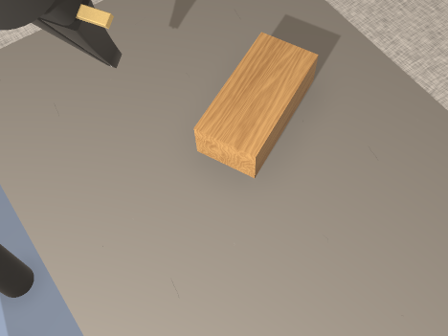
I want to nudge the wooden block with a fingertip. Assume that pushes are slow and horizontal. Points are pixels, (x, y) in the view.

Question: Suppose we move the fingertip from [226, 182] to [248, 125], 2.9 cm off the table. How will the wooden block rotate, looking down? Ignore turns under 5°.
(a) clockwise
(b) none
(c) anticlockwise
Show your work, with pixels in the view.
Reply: In the view, it goes mostly up.
The center of mass is at [258, 102]. Projected to the push's height, it's at [258, 97].
The push's line passes through the center of mass.
Pushing up, through the center of mass, slides it with almost no turn.
Answer: b
